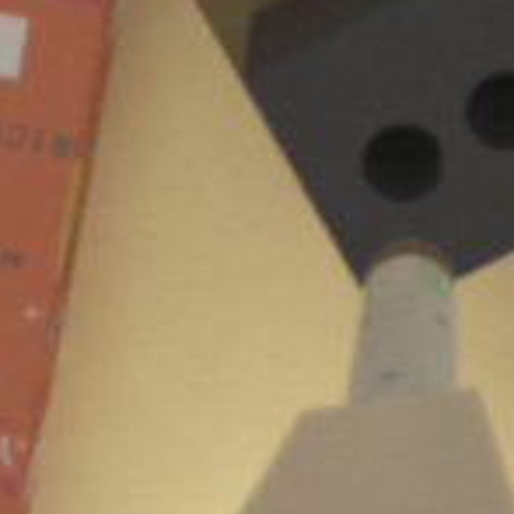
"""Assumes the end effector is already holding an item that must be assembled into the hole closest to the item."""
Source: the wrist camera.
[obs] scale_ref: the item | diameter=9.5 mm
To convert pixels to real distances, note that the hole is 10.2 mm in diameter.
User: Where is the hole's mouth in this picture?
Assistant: [403, 163]
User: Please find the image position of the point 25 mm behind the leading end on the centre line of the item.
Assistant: [406, 331]
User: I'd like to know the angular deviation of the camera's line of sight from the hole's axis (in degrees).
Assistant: 20
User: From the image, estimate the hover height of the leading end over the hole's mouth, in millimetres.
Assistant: 37.4
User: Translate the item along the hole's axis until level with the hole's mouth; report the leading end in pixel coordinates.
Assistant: [402, 162]
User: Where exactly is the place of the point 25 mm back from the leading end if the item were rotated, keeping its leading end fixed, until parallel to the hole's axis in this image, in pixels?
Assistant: [415, 382]
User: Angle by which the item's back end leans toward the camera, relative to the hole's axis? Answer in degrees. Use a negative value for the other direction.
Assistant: 12
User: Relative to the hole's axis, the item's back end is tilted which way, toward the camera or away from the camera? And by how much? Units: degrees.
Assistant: 12 degrees toward
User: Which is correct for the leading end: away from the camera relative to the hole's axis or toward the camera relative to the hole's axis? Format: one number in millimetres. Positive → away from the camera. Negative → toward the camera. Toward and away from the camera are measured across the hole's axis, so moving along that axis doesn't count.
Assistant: -0.2
